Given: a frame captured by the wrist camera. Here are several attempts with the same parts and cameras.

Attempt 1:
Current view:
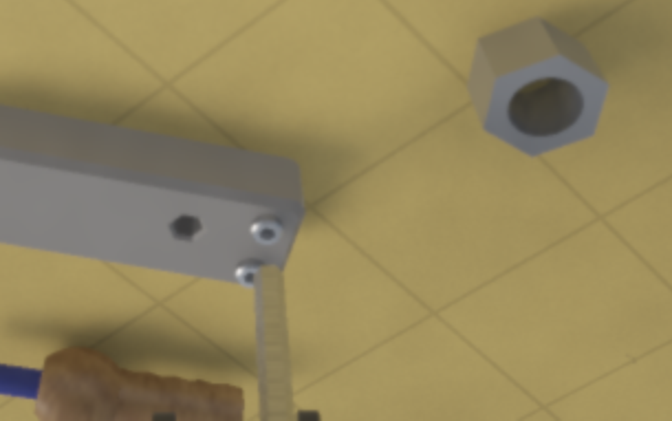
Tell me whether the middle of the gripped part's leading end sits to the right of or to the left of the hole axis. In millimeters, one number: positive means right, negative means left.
11.8
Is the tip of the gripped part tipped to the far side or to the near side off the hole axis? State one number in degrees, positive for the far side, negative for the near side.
0
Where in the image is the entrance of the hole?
[187, 228]

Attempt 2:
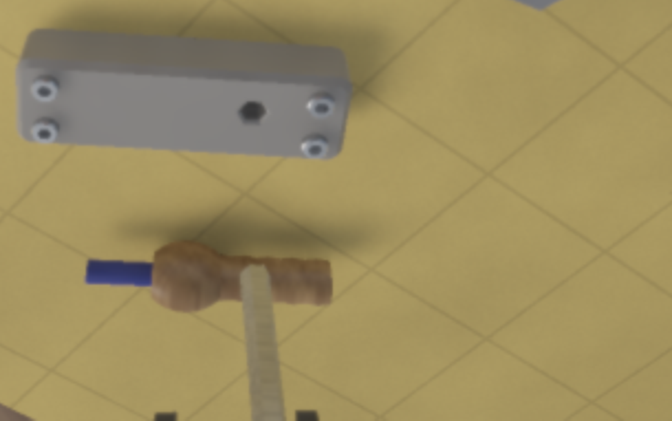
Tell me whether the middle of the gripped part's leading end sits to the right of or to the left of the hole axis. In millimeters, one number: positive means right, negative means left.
-1.0
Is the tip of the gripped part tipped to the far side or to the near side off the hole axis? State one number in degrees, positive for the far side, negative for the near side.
0
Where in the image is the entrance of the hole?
[253, 113]

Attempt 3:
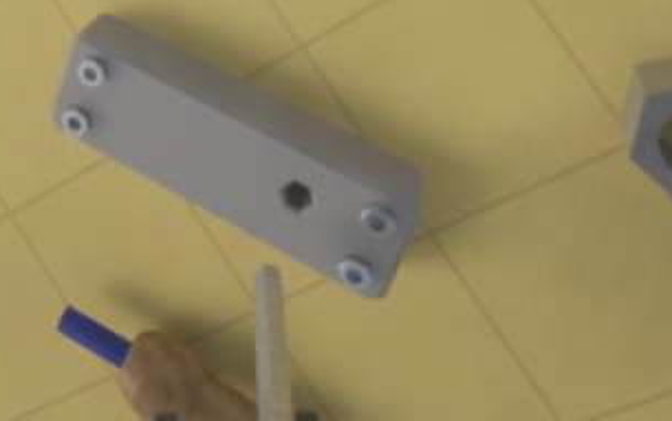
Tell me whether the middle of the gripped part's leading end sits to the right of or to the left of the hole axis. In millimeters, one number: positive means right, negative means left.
-0.7
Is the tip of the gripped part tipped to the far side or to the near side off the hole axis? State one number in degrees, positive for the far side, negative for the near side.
-9
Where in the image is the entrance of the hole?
[297, 197]
